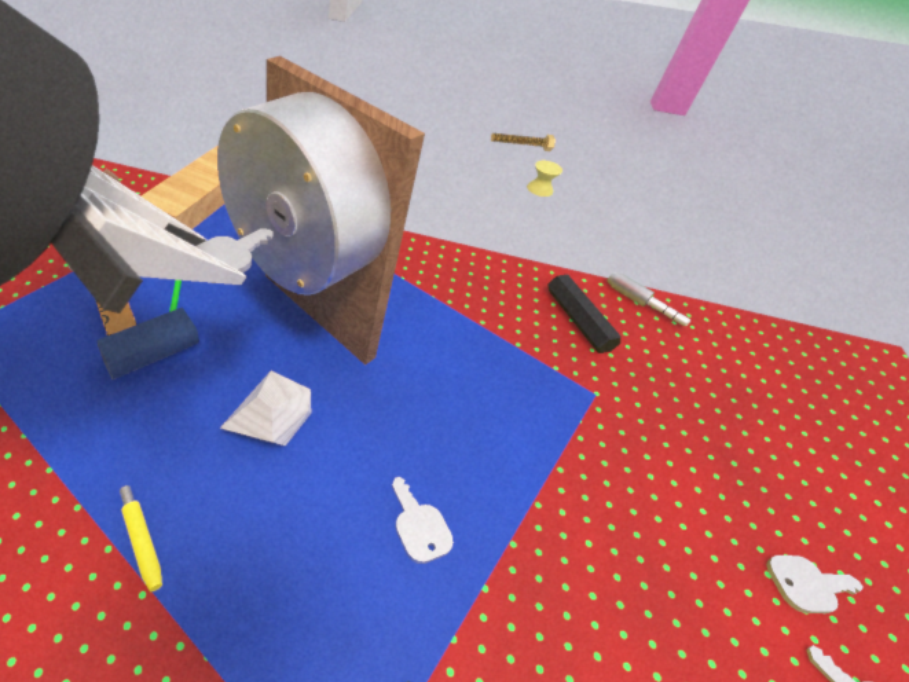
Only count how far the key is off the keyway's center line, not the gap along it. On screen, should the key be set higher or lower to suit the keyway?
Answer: higher

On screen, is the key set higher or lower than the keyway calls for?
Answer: lower

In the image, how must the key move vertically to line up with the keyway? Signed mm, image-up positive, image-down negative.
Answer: +6 mm

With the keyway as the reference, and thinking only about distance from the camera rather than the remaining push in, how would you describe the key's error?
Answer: Closer to the camera than the target

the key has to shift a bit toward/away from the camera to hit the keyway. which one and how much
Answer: away, 11 mm
